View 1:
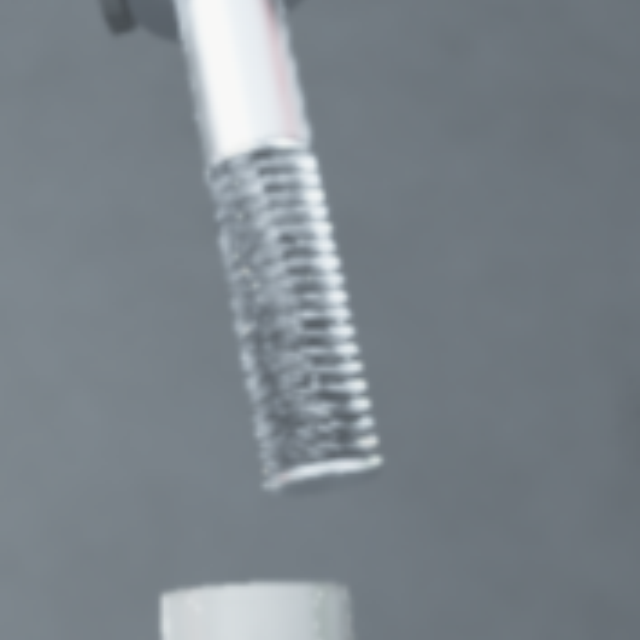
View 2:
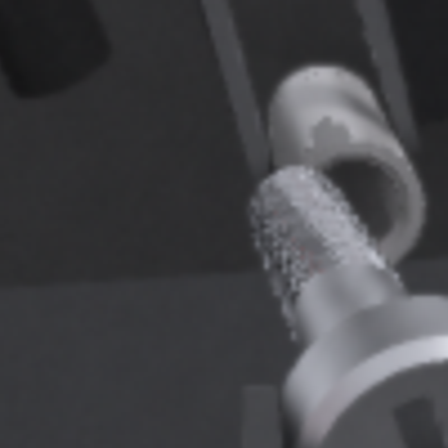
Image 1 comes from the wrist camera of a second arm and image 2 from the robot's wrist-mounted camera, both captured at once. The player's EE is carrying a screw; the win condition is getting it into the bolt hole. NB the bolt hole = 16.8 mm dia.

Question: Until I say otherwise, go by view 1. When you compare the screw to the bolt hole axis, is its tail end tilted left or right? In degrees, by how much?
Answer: 6 degrees left
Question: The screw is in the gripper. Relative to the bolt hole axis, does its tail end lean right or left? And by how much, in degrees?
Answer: 6 degrees left
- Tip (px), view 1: (324, 483)
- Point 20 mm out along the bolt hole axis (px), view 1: (242, 449)
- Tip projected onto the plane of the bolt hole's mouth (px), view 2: (290, 188)
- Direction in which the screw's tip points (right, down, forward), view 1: [0.14, 0.95, -0.27]
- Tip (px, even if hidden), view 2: (294, 212)
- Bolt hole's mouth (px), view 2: (353, 209)
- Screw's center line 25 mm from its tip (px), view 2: (322, 262)
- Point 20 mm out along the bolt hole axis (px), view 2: (366, 247)
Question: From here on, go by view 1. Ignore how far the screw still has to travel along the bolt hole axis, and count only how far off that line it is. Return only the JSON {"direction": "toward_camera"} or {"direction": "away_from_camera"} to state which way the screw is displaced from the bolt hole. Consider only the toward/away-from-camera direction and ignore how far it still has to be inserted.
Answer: {"direction": "toward_camera"}
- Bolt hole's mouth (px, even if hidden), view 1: (253, 593)
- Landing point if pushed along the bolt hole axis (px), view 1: (334, 585)
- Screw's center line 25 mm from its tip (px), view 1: (289, 308)
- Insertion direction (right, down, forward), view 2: [-0.01, -0.18, 0.98]
